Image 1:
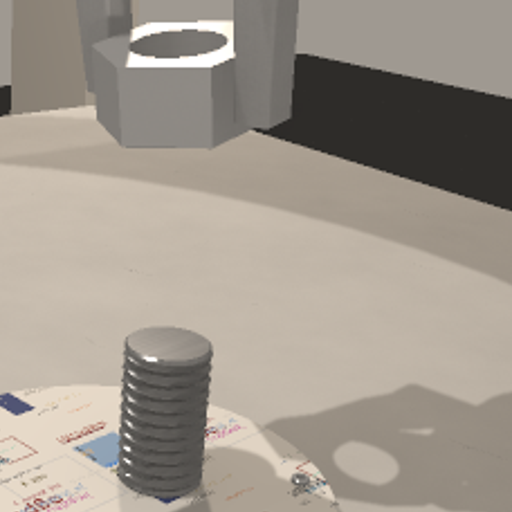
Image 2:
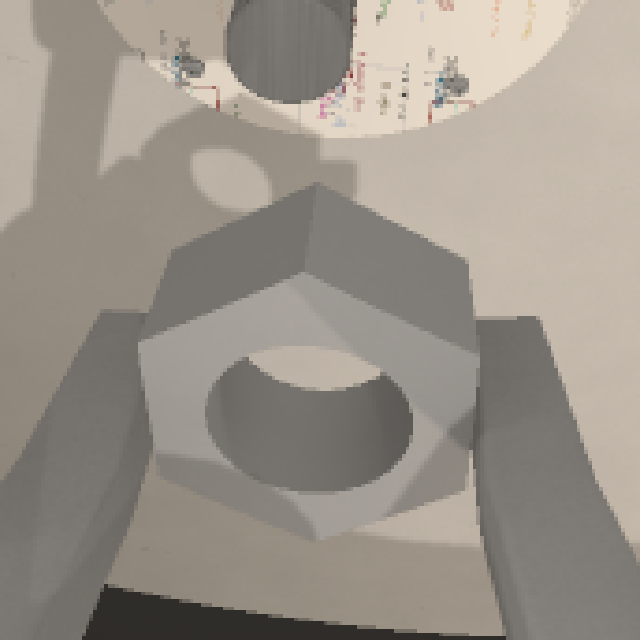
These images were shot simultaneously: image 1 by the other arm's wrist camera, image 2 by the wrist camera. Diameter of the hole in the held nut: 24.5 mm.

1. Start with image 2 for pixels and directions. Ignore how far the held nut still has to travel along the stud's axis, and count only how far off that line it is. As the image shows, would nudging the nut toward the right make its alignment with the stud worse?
Yes

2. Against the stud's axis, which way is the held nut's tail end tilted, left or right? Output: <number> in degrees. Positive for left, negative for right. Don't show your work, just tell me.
1

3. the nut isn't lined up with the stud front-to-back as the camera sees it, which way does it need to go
forward, toward the camera

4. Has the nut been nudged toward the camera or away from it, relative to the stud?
Away from it

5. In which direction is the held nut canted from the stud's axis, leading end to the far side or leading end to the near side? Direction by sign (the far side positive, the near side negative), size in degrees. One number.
9

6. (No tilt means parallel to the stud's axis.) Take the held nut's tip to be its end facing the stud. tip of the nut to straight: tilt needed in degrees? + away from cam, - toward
-9°

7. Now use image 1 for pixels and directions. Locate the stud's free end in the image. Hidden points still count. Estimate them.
(168, 342)

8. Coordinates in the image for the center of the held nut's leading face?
(180, 121)

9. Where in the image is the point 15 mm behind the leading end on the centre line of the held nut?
(178, 64)

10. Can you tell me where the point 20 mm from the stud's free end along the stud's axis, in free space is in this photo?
(173, 272)

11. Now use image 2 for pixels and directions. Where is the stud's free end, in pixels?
(286, 52)

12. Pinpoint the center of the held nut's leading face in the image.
(319, 323)

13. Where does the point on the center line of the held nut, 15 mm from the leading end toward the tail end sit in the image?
(311, 395)

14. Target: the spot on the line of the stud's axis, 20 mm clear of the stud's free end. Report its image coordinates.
(274, 112)

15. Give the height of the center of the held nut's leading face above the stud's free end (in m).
0.0563

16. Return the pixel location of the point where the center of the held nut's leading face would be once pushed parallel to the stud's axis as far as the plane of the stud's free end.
(339, 102)

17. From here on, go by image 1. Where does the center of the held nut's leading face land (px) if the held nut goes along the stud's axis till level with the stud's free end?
(166, 322)
